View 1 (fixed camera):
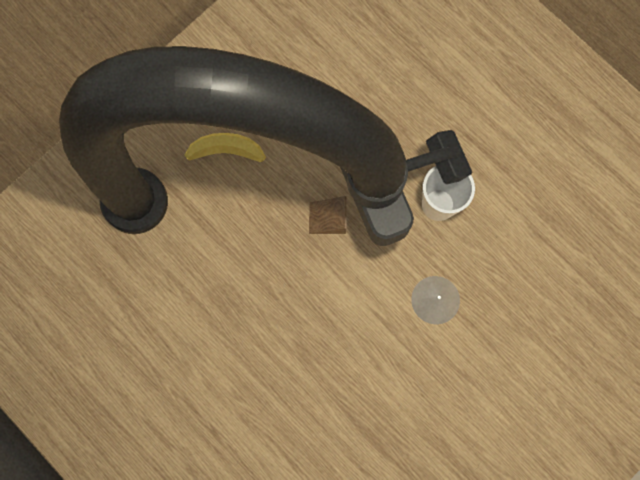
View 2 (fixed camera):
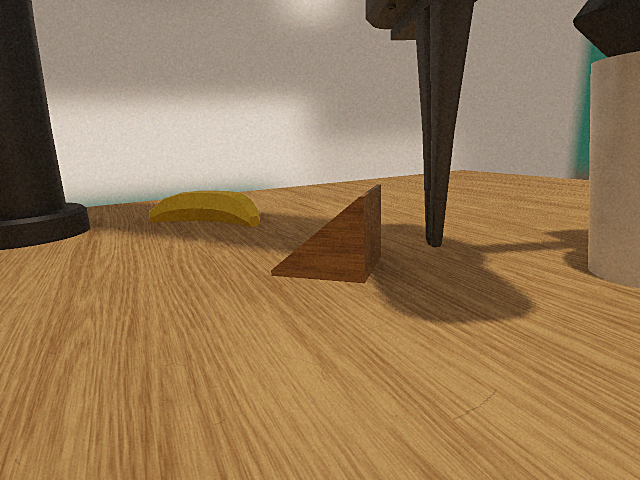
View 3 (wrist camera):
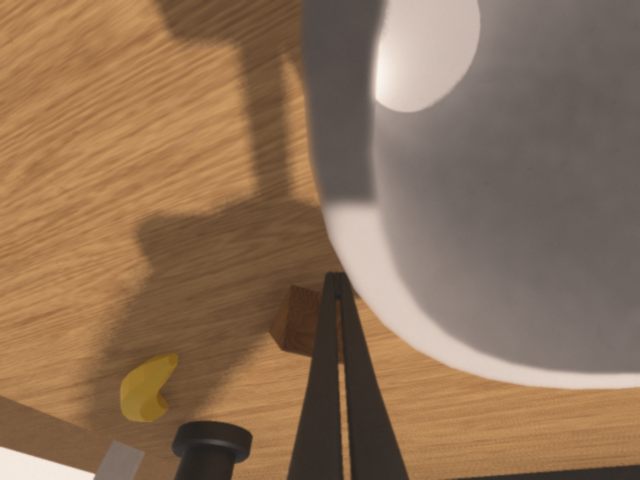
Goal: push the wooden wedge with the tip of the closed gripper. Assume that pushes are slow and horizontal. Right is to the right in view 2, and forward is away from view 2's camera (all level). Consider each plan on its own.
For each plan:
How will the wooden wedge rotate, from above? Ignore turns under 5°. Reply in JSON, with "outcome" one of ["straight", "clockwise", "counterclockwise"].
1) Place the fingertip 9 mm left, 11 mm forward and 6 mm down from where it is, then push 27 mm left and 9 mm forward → {"outcome": "counterclockwise"}
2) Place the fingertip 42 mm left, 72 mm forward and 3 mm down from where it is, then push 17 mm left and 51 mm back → {"outcome": "counterclockwise"}
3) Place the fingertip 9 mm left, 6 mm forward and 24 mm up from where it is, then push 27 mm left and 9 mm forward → {"outcome": "counterclockwise"}
